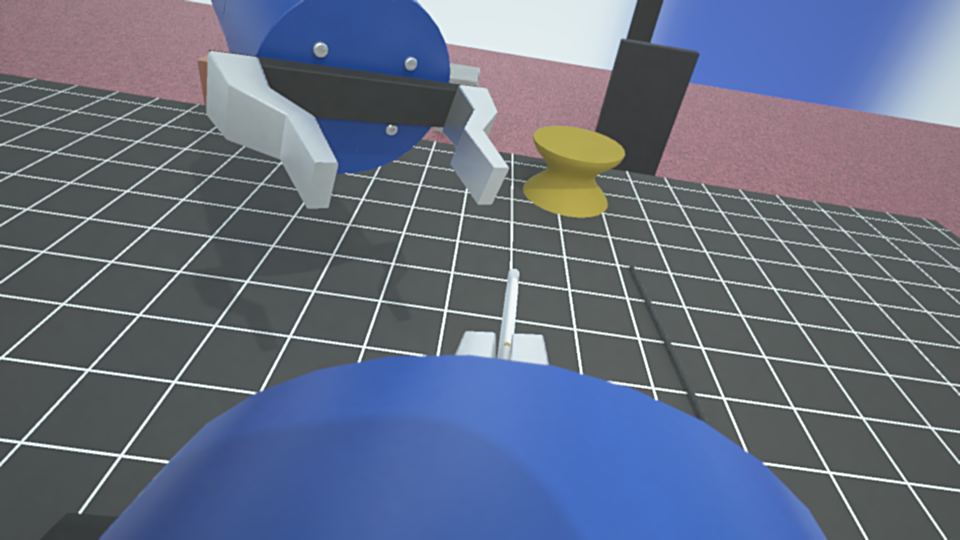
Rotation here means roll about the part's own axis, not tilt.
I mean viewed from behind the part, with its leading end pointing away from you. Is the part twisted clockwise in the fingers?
yes
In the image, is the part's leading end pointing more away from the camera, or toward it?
away
